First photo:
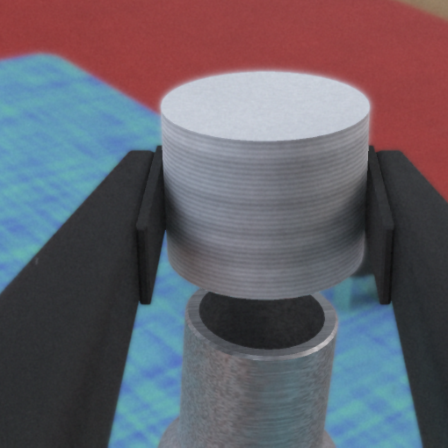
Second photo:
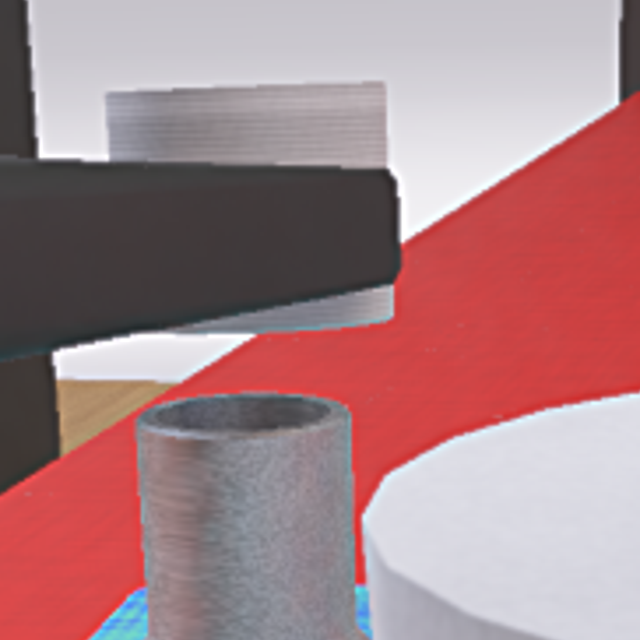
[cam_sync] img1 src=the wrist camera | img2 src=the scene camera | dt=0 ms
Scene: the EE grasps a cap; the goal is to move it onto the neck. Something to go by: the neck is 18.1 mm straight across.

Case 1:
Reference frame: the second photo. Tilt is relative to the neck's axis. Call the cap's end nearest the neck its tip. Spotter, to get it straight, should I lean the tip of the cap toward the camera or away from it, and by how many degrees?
Away from the camera, 5.3°

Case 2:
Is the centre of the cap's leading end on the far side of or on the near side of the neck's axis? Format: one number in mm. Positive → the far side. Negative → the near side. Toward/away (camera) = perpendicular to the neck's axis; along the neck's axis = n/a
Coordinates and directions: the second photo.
1.4

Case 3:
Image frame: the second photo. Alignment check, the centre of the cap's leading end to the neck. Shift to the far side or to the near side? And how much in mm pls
Near side, 1.4 mm
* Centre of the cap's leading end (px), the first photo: [265, 251]
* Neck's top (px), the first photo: [262, 312]
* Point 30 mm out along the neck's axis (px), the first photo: [284, 71]
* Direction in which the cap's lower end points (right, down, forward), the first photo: [0.00, 0.91, 0.41]
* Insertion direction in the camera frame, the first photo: [-0.08, 0.89, 0.45]
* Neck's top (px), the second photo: [242, 412]
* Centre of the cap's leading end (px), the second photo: [257, 323]
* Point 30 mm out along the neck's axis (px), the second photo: [224, 25]
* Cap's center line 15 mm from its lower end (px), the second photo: [247, 130]
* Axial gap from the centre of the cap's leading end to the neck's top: 7.0 mm
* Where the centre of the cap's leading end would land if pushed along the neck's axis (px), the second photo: [261, 408]
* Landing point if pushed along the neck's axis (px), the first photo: [260, 302]

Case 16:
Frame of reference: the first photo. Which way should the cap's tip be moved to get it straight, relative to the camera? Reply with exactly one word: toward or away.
away

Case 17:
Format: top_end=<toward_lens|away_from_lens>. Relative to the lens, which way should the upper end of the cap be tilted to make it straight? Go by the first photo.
top_end=toward_lens

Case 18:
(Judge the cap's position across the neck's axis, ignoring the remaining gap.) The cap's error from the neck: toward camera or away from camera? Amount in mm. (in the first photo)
Away from camera, 2.1 mm.

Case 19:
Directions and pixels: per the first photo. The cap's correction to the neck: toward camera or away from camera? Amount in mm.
Toward camera, 2.1 mm.
